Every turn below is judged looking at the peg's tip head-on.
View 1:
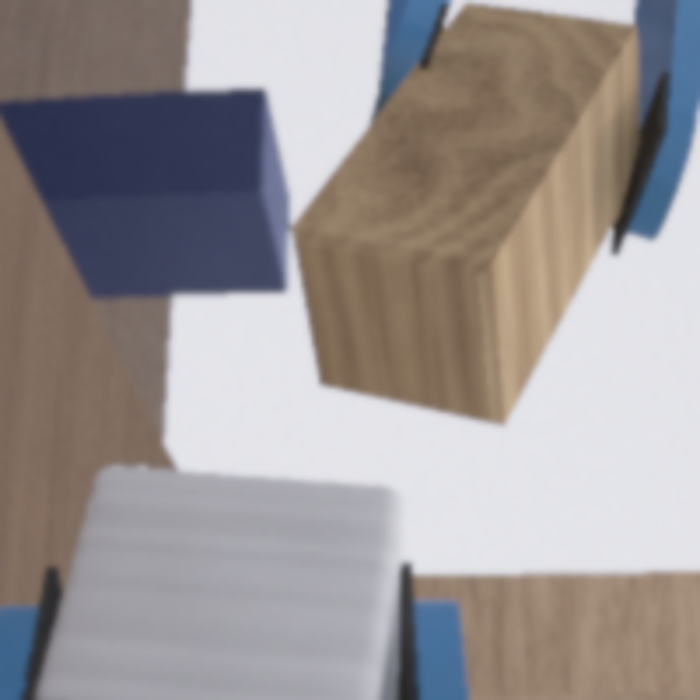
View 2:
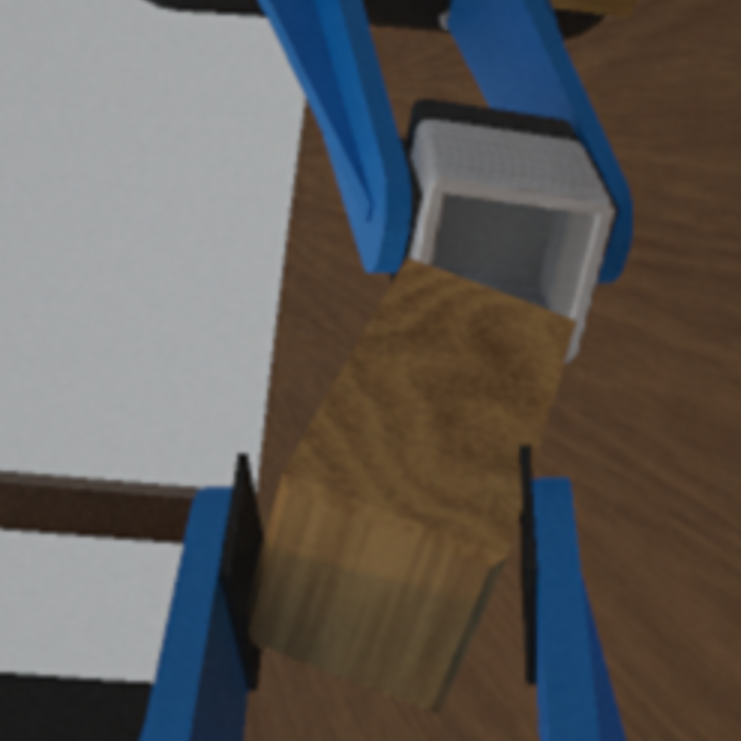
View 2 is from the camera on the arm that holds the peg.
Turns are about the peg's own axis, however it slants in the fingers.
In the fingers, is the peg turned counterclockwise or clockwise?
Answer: Counterclockwise

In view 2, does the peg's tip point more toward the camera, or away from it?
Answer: Away

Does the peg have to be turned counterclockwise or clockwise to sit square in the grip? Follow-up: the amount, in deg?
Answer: 19.3° clockwise
